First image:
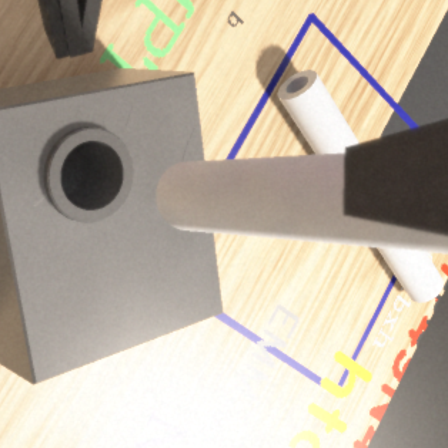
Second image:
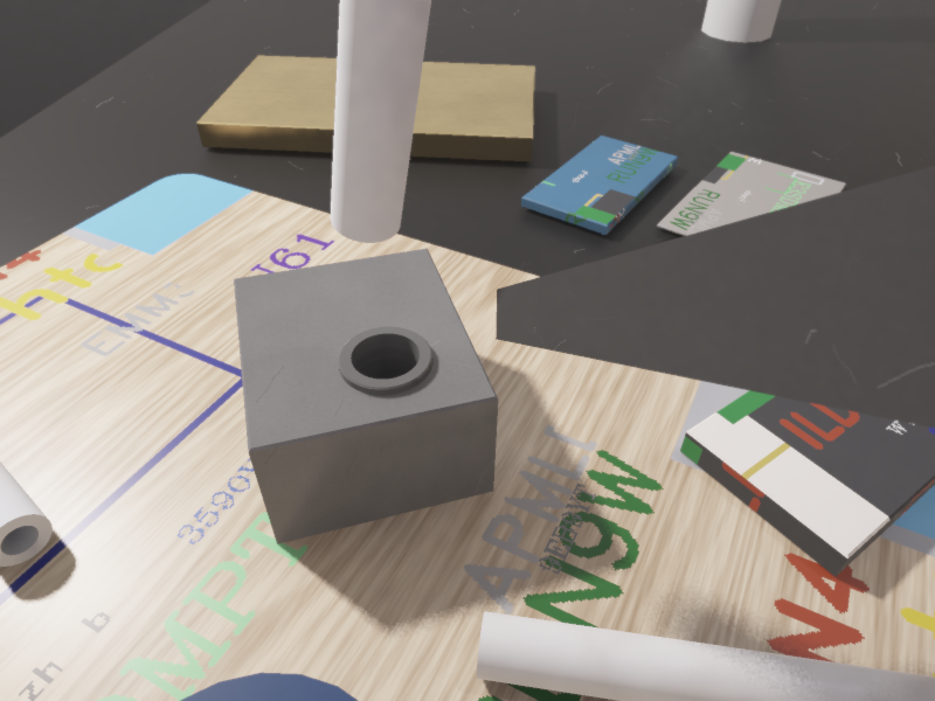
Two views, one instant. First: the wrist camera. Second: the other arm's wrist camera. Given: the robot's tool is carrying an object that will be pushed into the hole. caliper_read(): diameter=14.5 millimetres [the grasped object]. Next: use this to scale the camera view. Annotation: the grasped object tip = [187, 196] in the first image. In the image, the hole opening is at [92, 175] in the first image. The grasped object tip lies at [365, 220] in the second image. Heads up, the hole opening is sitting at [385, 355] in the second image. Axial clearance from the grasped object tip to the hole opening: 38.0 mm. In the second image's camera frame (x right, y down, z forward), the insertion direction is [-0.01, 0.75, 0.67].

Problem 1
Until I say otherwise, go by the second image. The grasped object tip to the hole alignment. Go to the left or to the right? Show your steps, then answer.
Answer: Leading end at [365, 220], hole at [385, 355]
Gap along the axis ≈ 38.0 mm
Pushed straight in, it lands at [379, 356]
Its miss has a component of 5.7 px to the left
Scale that way ≈ 4.11 px/mm
Offset = 5.7 / 4.11 = 1.4 mm
Answer: right
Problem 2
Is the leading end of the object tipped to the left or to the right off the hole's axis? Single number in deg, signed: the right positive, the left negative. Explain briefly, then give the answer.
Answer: Leading end at [365, 220]
30 mm back along its center line: [378, 84]
If it were straight, that would be at [350, 74]
The difference has a component of 26.2 px to the right
At about 5.66 px/mm, that's 26.2 / 5.66 = 4.6 mm
Its back end leans asin(4.6 / 30) = 9° that way, so its leading end points to the left
Answer: -9
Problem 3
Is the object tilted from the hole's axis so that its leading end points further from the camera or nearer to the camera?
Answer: further
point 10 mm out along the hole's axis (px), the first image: [114, 180]
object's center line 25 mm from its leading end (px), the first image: [244, 197]
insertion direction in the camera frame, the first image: [-0.66, -0.16, 0.74]
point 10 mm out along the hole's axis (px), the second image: [382, 323]
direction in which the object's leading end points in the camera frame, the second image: [-0.18, 0.66, 0.73]
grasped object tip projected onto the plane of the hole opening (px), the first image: [97, 175]
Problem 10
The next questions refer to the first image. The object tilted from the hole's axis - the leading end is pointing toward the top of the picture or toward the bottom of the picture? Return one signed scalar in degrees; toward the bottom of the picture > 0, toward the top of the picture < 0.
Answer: 5
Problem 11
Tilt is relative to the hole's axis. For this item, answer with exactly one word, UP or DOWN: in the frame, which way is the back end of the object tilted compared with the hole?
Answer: UP
